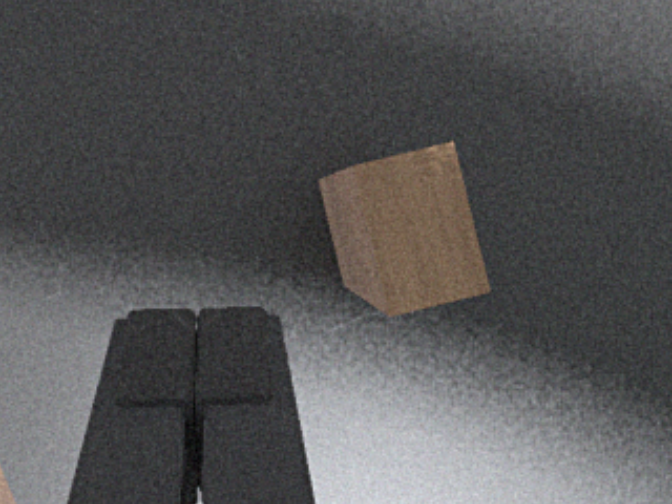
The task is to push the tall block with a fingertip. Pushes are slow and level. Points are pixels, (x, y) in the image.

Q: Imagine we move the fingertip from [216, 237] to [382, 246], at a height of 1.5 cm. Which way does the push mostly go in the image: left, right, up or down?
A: right

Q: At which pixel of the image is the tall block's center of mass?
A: [389, 226]

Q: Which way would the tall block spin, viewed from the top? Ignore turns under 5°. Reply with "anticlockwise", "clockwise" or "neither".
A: anticlockwise
